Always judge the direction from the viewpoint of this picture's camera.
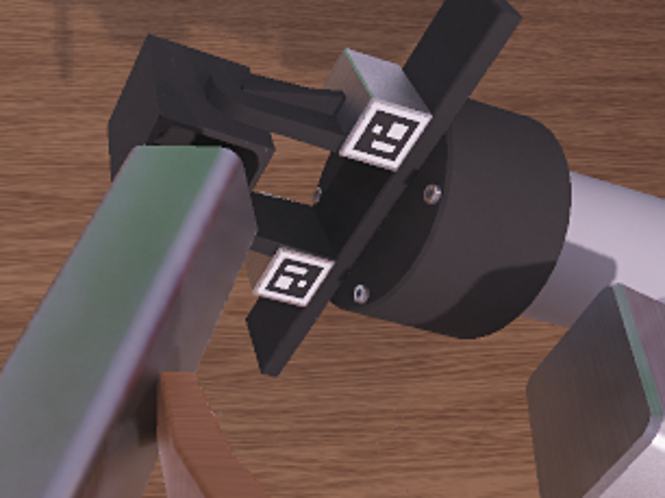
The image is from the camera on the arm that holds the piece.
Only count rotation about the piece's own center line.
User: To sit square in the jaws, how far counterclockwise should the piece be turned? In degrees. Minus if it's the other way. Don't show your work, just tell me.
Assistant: -19
